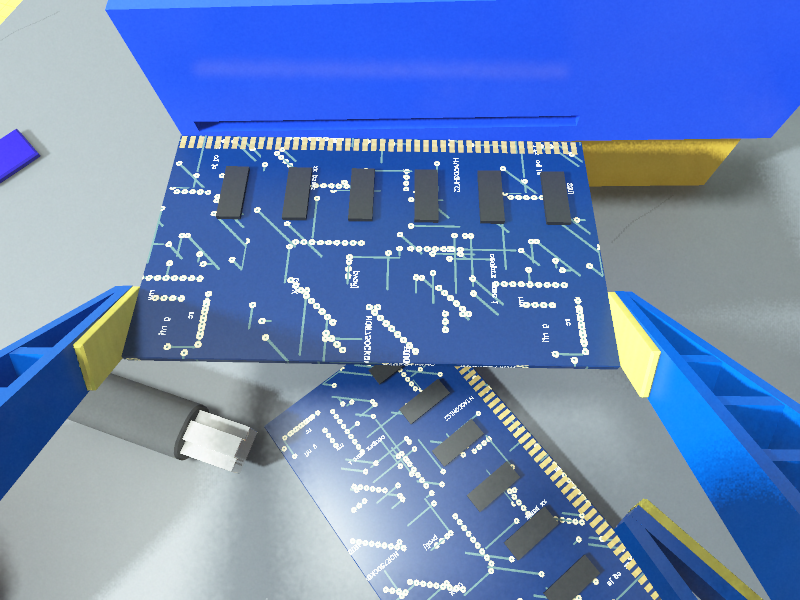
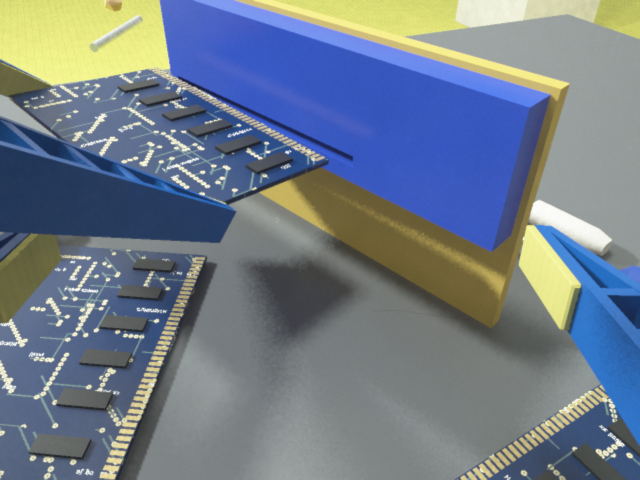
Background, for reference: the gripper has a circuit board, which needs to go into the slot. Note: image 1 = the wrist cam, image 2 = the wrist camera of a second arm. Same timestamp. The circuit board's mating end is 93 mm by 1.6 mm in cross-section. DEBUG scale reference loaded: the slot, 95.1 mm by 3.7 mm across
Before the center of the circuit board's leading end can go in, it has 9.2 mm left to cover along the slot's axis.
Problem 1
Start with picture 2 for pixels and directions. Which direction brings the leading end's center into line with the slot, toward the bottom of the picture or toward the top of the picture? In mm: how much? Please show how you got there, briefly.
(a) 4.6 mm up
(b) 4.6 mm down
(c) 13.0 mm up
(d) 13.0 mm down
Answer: Leading end at [231, 109], slot at [253, 115]
Gap along the axis ≈ 9.2 mm
Pushed straight in, it lands at [252, 101]
Its miss has a component of 13.3 px toward the top of the picture
Scale that way ≈ 2.88 px/mm
Offset = 13.3 / 2.88 = 4.6 mm
Answer: b

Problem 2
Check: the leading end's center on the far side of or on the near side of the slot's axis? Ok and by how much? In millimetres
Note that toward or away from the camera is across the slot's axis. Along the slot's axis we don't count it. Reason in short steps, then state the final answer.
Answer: Picture 2: leading end at [231, 109], slot at [253, 115]
Picture 1: leading end at [380, 140], slot at [384, 123]
Let g be the gap along the axis, d the offset away from picture 2's camera, and s the offset downward in picture 2
s ≈ -4.6 mm
In picture 2 it looks 6.3 mm out along the axis: 0.82 g + 0.57 d + 0.01 s = 6.3
In picture 1 it looks -0.8 mm across the axis (right is positive): -0.82 d + 0.57 s = -0.8
Solving: g = 9.3 mm, d = -2.2 mm
Answer: 2.2 mm to the near side

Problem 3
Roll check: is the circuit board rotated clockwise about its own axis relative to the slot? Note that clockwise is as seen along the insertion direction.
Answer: yes

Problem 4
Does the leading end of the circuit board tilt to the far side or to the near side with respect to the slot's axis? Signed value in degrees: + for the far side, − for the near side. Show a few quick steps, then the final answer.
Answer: If it were straight, the circuit board would be seen about 57° from end-on
It's seen about 55° from end-on
Its rear end leans 57 - 55 = 2° to the near side, so its leading end points to the far side
Answer: 2

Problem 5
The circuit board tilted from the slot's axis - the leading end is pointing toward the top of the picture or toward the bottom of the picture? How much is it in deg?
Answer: 4 degrees down
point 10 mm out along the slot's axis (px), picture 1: [383, 156]
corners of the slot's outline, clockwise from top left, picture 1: [195, 121], [578, 115], [574, 126], [200, 131]
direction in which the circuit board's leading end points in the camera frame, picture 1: [0.02, -0.89, 0.46]
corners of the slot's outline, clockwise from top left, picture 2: [178, 75], [352, 156], [351, 166], [179, 84]
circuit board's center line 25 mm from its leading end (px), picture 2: [169, 126]
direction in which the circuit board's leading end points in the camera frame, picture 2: [0.70, -0.36, 0.62]
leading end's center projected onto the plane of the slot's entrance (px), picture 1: [381, 109]

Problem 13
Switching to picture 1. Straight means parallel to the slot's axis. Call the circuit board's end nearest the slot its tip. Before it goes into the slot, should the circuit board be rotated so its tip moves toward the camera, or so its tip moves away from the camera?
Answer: It should be rotated so its tip moves toward the camera.

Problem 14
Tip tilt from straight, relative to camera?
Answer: 5° away from the camera.

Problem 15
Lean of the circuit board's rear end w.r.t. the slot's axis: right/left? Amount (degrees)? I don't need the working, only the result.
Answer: 0 degrees
